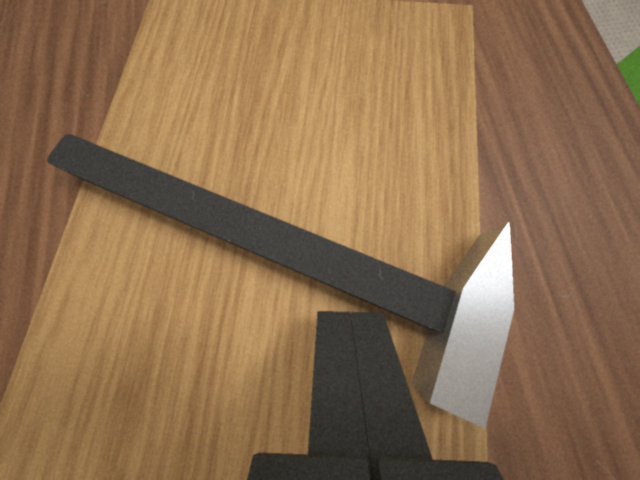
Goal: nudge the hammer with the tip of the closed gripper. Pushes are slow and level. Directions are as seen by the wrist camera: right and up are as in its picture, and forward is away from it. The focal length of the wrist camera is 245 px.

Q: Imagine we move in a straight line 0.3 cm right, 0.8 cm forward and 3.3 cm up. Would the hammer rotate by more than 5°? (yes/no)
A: yes
